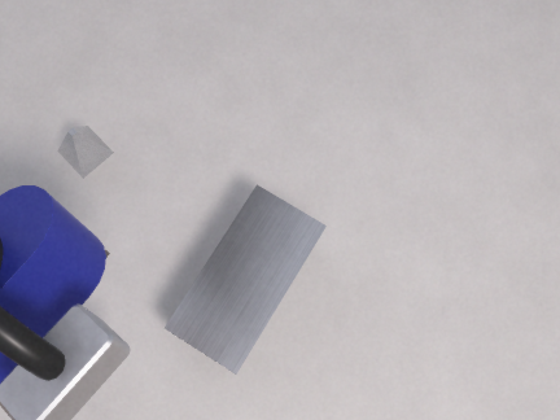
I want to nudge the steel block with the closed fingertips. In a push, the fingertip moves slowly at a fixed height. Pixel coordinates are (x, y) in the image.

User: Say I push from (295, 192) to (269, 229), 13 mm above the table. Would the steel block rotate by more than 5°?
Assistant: No.
